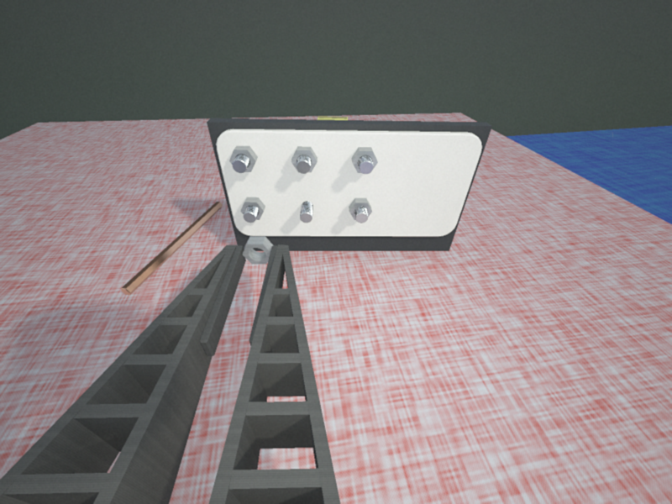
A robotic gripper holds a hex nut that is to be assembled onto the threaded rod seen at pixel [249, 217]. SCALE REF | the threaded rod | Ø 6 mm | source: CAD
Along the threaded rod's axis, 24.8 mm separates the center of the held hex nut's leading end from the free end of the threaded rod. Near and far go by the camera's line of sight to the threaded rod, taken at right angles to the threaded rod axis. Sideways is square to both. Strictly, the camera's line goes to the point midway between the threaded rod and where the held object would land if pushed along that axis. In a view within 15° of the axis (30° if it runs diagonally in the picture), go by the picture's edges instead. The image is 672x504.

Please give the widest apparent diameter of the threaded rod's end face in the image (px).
13 px
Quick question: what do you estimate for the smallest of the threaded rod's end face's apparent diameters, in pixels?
10 px
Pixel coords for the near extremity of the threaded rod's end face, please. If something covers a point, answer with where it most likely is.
(251, 212)
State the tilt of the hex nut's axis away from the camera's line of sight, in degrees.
40.0 deg
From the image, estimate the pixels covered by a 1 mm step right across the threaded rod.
2.3
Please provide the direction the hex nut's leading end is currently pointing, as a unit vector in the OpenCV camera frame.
[-0.02, -0.63, 0.77]
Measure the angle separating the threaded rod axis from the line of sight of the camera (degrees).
35.5 deg
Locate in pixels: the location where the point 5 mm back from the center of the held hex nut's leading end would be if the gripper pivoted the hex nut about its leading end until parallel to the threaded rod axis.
(257, 254)
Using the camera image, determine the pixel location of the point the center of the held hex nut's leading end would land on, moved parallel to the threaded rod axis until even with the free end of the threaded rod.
(269, 212)
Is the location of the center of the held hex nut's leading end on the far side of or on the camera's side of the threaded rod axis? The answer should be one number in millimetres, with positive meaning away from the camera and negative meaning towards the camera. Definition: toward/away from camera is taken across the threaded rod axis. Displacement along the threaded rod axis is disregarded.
-6.6
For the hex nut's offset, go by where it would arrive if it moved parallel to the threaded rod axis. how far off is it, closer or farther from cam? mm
closer, 6.6 mm
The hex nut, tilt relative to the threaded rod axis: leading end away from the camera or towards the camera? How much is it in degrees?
0.0 deg
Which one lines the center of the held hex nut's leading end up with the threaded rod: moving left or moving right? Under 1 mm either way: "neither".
Left
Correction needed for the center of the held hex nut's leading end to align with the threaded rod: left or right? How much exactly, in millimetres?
Left, 7.5 mm
